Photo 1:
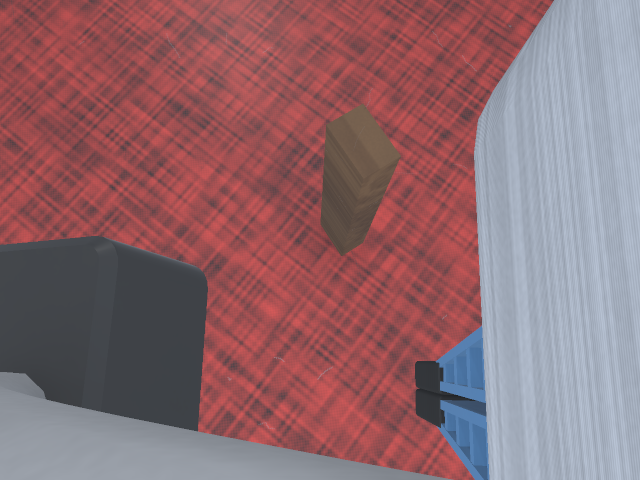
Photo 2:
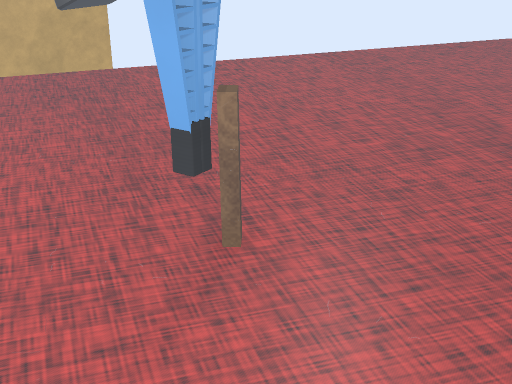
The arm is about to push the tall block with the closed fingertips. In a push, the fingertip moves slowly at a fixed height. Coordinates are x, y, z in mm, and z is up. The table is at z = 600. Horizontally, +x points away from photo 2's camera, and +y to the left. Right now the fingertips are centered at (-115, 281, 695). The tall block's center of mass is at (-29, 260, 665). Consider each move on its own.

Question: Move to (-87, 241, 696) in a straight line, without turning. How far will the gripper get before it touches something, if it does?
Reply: All the way

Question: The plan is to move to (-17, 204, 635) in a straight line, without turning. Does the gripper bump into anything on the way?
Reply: No.

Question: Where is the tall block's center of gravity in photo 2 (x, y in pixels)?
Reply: (230, 168)

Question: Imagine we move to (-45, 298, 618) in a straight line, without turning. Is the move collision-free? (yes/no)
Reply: yes
